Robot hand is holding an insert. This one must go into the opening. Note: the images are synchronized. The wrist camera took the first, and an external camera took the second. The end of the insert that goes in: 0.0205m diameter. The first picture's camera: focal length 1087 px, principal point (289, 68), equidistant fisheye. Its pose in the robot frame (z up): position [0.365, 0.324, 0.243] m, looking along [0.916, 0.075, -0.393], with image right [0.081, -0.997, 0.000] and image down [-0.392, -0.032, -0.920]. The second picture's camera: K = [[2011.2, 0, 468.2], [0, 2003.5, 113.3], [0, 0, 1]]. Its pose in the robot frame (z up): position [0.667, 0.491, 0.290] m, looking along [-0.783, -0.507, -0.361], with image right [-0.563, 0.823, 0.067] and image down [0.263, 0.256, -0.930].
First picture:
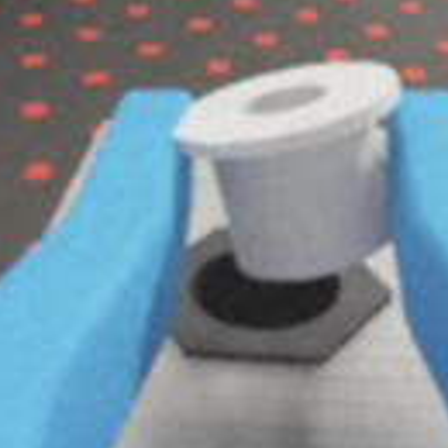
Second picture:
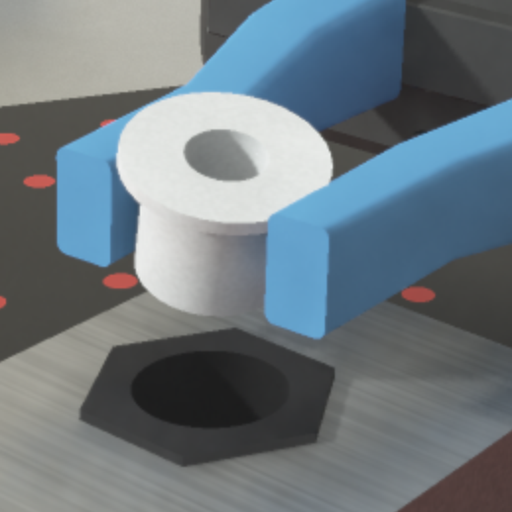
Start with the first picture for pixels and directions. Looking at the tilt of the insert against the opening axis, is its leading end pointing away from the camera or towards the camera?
towards
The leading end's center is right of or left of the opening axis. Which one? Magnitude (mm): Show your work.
Leading end at (316, 241), opening at (265, 285)
Gap along the axis ≈ 12.7 mm
Pushed straight in, it lands at (315, 323)
Its miss has a component of 49.8 px right
Scale that way ≈ 7.44 px/mm
Offset = 49.8 / 7.44 = 6.7 mm
So: 6.7 mm right
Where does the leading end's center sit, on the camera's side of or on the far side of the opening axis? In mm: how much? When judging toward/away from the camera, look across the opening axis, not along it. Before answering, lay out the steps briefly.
The first picture: leading end at (316, 241), opening at (265, 285)
The second picture: leading end at (211, 265), opening at (210, 388)
Let g be the gap along the axis, d the offset away from the first picture's camera, and s the offset to the right in the first picture
s ≈ 6.7 mm
In the first picture it looks 5.4 mm out along the axis: 0.82 g + 0.57 d - 0.02 s = 5.4
In the second picture it looks 16.5 mm out along the axis: 0.87 g - 0.4 d + 0.29 s = 16.5
Solving: g = 12.8 mm, d = -8.6 mm
So: 8.6 mm to the camera's side
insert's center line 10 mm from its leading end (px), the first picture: (299, 168)
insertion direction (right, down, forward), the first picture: [0.00, 0.92, 0.39]
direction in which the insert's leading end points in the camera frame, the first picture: [0.22, 0.95, 0.24]
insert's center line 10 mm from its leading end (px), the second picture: (219, 208)
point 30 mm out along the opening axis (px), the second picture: (215, 180)
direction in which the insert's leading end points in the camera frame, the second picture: [-0.18, 0.80, 0.57]
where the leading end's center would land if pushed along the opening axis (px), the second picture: (209, 348)
